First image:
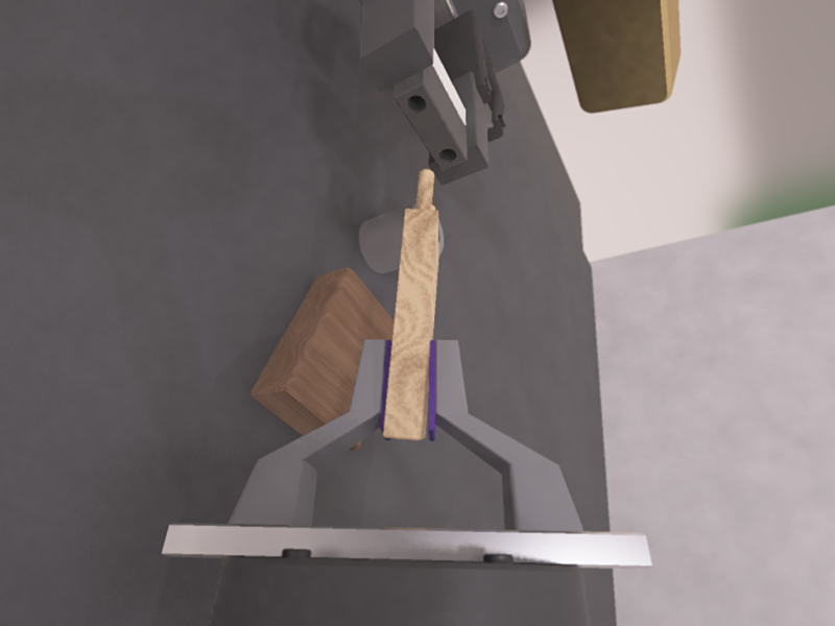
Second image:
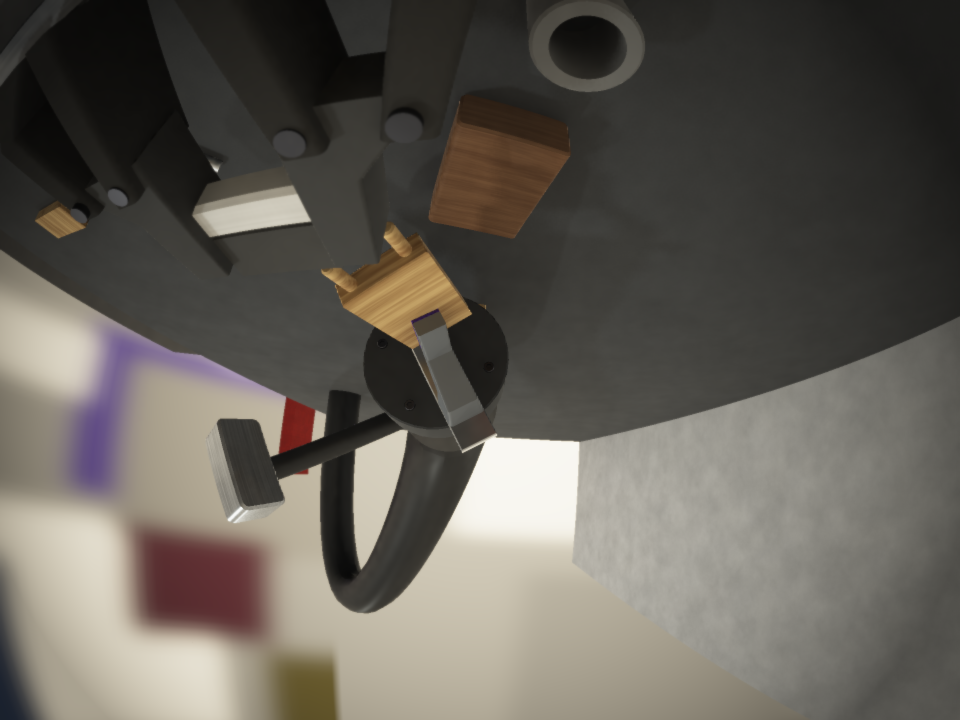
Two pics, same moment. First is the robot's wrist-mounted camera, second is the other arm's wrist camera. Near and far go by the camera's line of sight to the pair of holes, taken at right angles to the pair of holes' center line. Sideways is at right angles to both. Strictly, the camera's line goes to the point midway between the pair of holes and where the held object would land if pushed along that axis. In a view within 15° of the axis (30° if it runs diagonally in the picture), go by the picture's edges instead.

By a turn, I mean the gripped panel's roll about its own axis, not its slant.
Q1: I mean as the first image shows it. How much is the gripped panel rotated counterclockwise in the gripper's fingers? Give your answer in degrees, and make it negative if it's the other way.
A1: 0
